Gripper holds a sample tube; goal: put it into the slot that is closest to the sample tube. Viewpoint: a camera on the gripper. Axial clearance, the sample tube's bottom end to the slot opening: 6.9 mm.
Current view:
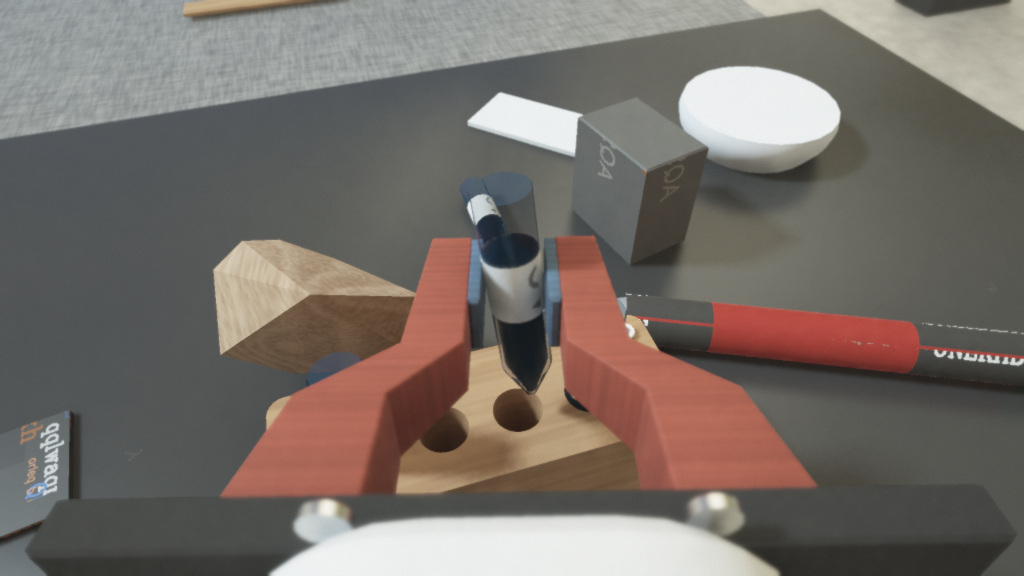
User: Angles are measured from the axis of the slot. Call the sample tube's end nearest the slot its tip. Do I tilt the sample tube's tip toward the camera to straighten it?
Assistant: No.

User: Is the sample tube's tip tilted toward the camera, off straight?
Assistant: Yes.

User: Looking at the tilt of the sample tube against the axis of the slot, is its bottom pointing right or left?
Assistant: Right

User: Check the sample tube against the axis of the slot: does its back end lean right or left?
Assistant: Left

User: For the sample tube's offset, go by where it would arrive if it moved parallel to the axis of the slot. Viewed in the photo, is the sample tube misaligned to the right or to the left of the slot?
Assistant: Right

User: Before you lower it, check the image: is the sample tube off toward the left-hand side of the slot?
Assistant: No

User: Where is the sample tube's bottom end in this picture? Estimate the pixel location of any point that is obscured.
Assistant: [531, 390]

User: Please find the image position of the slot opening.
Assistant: [517, 409]

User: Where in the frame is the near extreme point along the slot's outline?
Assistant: [517, 431]

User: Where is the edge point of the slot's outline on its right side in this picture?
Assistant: [543, 409]

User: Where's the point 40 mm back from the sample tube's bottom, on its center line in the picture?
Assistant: [505, 224]

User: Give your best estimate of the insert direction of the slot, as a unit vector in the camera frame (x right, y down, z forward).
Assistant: [0.02, 0.69, 0.73]

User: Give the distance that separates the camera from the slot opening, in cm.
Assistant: 12.6 cm

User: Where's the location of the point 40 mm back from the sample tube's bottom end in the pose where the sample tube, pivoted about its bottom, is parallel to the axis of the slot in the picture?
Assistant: [533, 241]

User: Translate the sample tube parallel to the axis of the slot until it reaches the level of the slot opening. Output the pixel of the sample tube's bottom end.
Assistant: [531, 408]
